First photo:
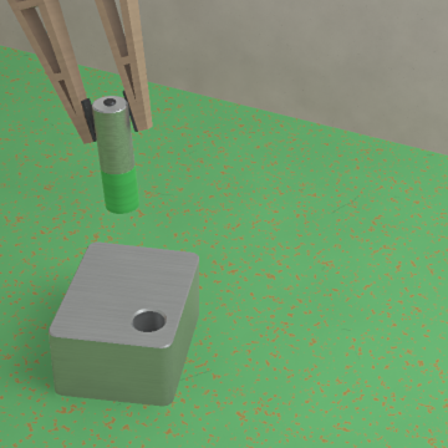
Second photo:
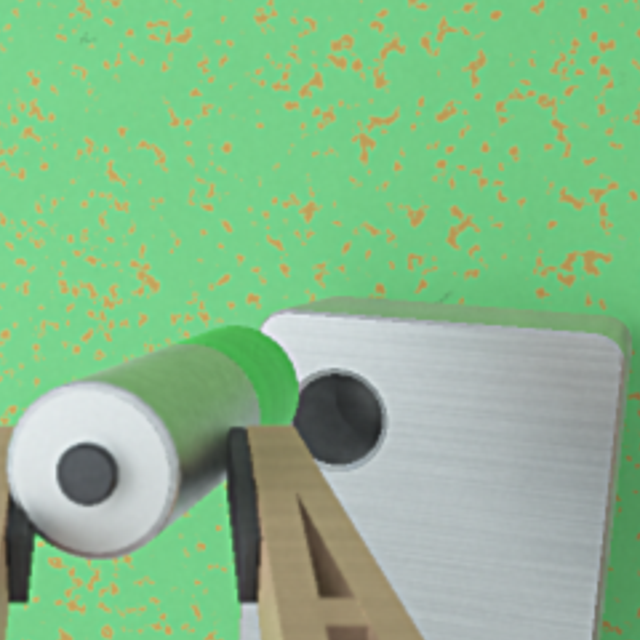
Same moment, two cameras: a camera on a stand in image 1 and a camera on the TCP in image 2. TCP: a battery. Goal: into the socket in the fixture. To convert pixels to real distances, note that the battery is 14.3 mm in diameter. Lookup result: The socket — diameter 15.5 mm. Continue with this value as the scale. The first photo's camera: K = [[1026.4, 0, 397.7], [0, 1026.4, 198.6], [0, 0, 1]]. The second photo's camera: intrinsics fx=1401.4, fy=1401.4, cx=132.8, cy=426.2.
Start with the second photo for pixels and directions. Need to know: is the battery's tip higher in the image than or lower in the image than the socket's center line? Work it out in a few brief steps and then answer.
Tip at [236, 389], socket at [335, 420]
Gap along the axis ≈ 78.9 mm
Pushed straight in, it lands at [375, 331]
Its miss has a component of 91.3 px up in the image
Scale that way ≈ 6.02 px/mm
Offset = 91.3 / 6.02 = 15.2 mm
=> Higher
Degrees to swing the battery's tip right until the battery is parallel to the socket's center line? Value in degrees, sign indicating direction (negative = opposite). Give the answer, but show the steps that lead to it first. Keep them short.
Tip at [236, 389]
50 mm back along its center line: [89, 472]
If it were straight, that would be at [52, 465]
The difference has a component of 37.0 px right
At about 11.77 px/mm, that's 37.0 / 11.77 = 3.1 mm
Its rear end leans asin(3.1 / 50) = 4° that way, so its tip points left
=> 4
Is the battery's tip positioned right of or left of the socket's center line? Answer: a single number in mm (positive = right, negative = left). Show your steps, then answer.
Tip at [236, 389], socket at [335, 420]
Gap along the axis ≈ 78.9 mm
Pushed straight in, it lands at [375, 331]
Its miss has a component of 38.1 px right
Scale that way ≈ 6.0 px/mm
Offset = 38.1 / 6.0 = 6.4 mm
=> 6.4
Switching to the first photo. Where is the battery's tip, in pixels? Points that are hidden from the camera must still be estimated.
[122, 205]
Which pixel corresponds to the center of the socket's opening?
[148, 320]
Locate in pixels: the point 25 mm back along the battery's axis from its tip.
[116, 156]
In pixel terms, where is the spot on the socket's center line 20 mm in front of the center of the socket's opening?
[147, 288]
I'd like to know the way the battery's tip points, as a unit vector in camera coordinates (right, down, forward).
[-0.05, 0.83, 0.56]
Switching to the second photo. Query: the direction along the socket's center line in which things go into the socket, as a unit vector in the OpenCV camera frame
[0.36, -0.14, 0.92]
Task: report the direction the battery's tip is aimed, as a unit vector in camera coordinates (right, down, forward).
[0.30, -0.16, 0.94]
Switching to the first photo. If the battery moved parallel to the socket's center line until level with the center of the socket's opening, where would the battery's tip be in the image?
[129, 340]
